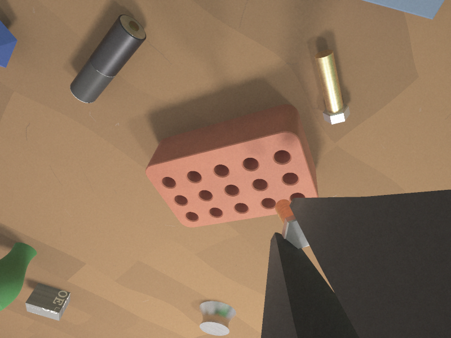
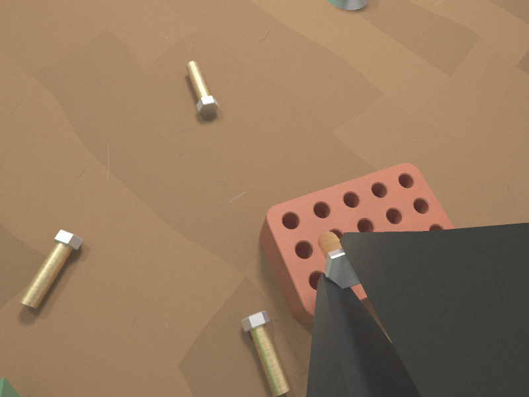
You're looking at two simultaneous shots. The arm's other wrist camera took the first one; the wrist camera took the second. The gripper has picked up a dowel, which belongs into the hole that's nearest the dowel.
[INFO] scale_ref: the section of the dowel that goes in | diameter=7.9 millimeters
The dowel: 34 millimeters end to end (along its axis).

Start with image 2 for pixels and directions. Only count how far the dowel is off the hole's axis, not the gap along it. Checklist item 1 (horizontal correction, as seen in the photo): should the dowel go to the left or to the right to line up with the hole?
Left
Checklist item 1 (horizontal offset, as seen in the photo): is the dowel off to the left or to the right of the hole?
Right
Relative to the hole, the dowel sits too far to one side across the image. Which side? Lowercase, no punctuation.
right
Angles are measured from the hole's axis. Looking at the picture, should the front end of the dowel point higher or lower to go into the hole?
lower
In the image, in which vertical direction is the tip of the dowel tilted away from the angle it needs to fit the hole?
Up
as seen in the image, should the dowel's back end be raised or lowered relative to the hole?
it should be raised.
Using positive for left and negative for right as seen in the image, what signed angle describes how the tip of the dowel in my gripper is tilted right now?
-7°
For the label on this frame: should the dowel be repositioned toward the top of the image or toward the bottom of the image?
Top
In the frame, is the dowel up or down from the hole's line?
It's down from the line in the frame.
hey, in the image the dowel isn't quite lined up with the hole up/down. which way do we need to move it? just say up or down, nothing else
up
